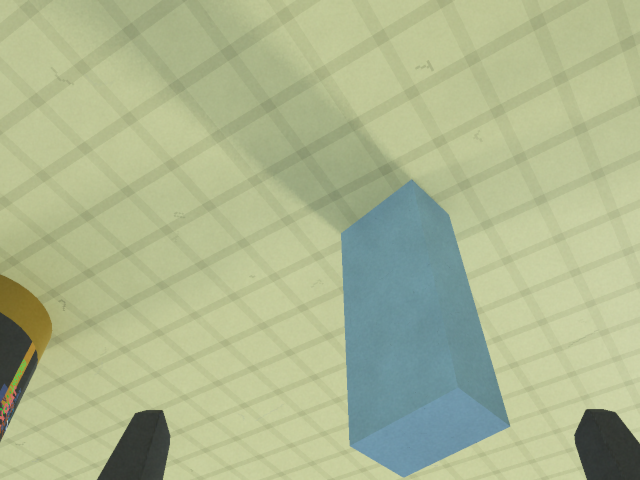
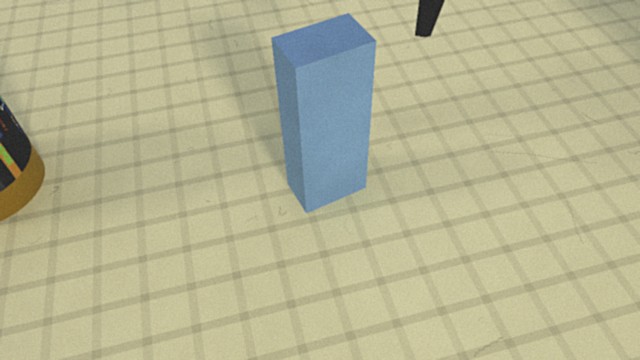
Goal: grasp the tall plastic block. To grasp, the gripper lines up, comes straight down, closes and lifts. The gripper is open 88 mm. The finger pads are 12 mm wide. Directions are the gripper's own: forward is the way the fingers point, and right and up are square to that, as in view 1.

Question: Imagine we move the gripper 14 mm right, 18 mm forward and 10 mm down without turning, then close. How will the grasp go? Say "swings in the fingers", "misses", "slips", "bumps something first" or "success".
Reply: success

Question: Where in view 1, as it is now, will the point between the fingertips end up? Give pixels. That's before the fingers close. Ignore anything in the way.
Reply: (421, 382)

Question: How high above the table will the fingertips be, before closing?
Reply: 66 mm

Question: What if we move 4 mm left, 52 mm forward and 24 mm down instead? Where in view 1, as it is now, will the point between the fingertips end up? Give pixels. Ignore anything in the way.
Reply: (345, 322)

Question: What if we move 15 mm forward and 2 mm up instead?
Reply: (368, 359)
